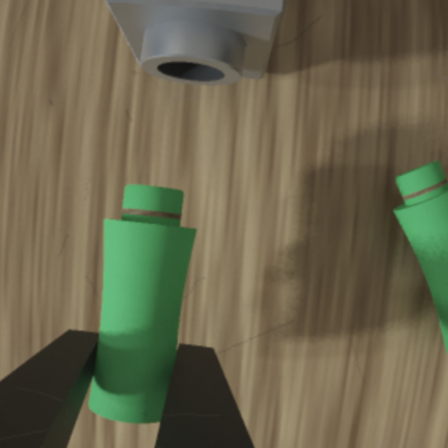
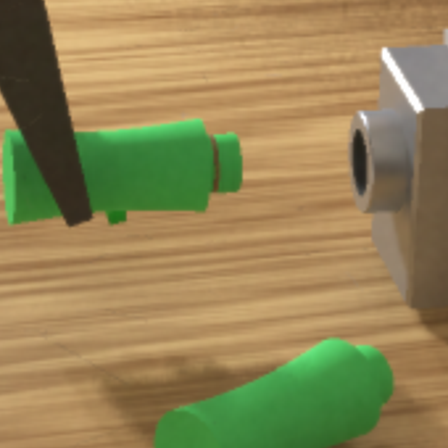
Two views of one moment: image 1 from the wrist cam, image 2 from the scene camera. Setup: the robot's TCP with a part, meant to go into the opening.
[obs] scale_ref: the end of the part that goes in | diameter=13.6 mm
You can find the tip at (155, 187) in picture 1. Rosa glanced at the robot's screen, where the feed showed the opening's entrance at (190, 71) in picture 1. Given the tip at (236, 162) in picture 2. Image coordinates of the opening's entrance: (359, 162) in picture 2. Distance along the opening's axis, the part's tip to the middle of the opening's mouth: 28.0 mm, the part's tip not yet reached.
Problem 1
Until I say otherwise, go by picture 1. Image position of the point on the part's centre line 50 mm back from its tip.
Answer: (133, 398)
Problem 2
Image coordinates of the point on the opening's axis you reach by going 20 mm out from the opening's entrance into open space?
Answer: (179, 155)
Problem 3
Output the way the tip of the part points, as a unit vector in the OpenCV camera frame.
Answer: [0.12, -0.97, -0.19]
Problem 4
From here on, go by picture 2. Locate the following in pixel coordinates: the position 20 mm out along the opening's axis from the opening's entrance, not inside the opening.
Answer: (275, 168)
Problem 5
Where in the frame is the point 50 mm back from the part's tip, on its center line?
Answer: (18, 176)
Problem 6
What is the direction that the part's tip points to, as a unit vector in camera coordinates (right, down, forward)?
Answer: [0.96, -0.03, 0.29]
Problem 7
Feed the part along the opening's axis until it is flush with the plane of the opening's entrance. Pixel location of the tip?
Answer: (355, 155)
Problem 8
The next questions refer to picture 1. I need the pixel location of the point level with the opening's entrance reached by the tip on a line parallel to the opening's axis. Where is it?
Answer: (170, 70)
